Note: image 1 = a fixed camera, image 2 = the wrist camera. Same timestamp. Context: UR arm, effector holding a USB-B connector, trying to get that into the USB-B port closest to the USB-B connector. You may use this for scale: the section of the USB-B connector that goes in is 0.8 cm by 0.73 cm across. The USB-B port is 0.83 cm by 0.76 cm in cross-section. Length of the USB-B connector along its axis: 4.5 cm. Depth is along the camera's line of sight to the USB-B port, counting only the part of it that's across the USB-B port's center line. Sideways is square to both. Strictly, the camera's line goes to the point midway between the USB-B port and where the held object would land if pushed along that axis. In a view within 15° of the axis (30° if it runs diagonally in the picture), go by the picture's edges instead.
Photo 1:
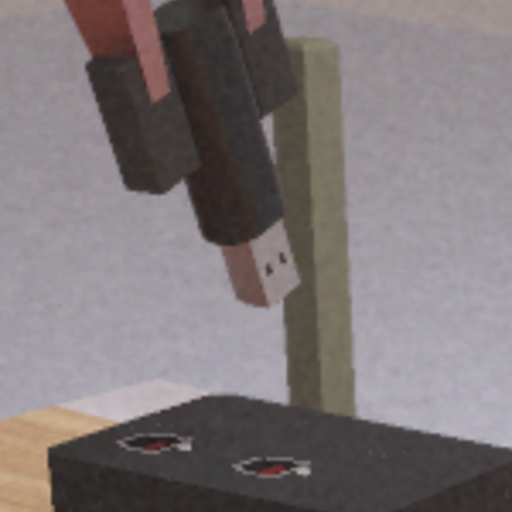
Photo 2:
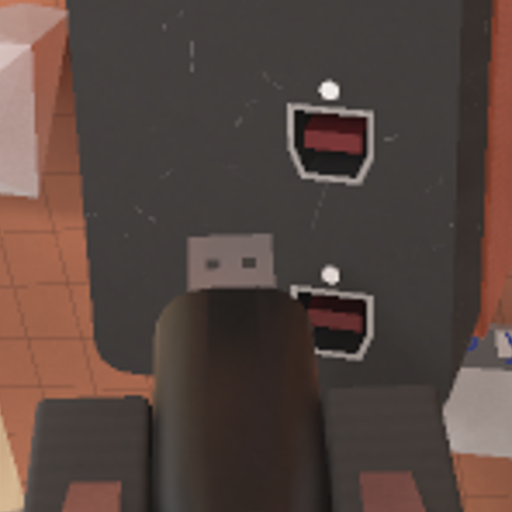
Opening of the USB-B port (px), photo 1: [269, 466]
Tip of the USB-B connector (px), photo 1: [266, 294]
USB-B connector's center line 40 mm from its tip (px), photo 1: [191, 48]
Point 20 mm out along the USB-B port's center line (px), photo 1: [261, 341]
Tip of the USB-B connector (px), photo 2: [230, 266]
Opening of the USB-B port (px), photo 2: [330, 144]
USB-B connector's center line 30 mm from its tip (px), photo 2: [238, 444]
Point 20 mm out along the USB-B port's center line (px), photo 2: [280, 229]
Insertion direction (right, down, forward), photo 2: [0.33, -0.48, 0.81]
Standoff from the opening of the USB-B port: 27 mm
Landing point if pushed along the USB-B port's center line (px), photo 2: [303, 150]
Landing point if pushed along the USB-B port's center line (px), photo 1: [276, 460]
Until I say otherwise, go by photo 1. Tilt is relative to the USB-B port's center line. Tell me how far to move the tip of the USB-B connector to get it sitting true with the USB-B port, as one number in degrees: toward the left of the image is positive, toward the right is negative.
12°
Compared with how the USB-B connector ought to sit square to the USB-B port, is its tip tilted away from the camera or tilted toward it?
Away from the camera
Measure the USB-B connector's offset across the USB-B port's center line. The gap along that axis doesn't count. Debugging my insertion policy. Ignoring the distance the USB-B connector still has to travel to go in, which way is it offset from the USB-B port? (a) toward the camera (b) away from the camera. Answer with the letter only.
b
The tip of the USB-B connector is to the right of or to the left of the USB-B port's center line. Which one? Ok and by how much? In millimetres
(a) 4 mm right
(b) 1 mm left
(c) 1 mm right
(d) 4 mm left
c
